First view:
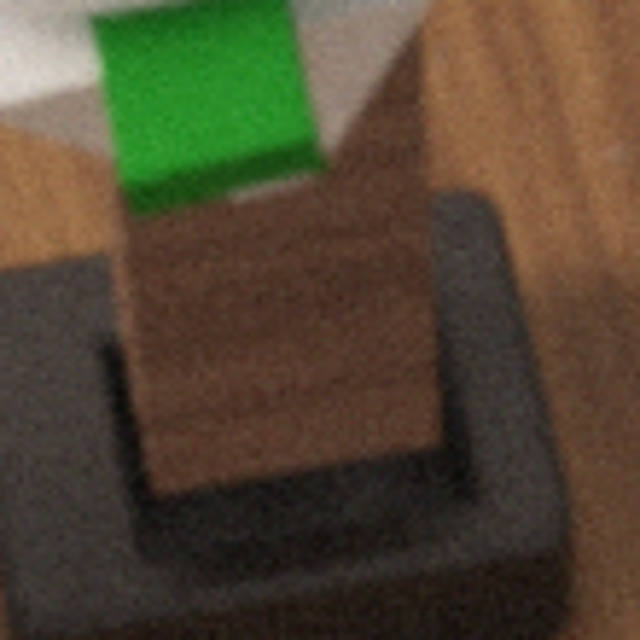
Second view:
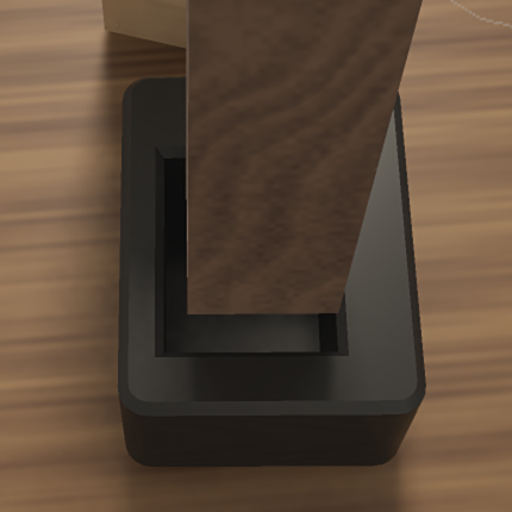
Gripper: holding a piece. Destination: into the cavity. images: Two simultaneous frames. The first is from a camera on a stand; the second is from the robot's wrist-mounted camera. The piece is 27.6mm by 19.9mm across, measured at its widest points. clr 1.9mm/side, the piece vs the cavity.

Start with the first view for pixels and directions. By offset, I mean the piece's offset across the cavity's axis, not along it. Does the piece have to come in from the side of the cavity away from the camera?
Yes
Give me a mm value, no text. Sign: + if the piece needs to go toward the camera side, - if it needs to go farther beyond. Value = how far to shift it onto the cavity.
1.2
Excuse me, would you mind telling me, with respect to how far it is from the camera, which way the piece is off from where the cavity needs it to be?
Too far from the camera
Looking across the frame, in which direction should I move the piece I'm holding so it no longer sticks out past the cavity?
To the right.
